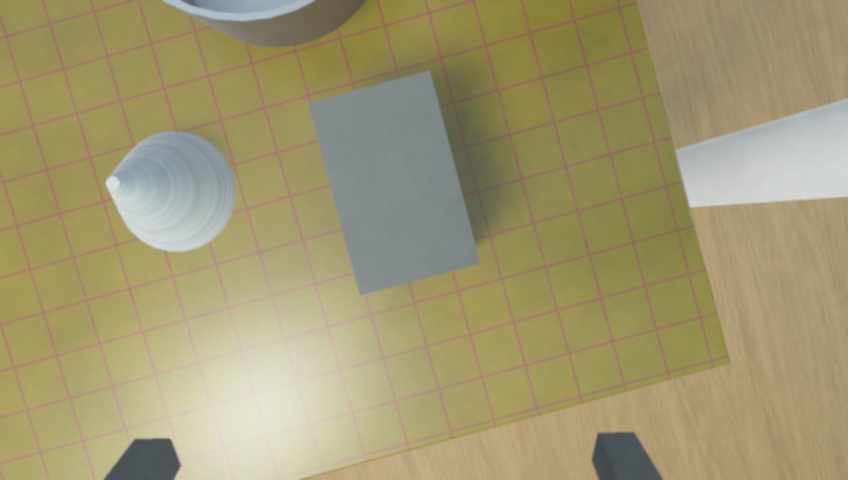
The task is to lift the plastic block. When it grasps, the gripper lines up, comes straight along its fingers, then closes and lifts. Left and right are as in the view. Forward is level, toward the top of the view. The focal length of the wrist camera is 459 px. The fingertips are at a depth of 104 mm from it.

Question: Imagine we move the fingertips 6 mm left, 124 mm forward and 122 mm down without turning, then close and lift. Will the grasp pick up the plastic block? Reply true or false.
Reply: false

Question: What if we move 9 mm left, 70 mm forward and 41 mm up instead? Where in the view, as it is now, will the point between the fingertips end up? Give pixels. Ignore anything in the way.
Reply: [288, 82]

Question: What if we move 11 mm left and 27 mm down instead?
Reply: [356, 403]

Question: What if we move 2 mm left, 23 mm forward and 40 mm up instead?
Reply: [341, 430]

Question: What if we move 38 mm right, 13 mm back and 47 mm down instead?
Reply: [511, 419]

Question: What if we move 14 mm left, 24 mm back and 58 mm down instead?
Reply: [360, 436]

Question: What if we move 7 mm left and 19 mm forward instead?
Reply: [352, 365]
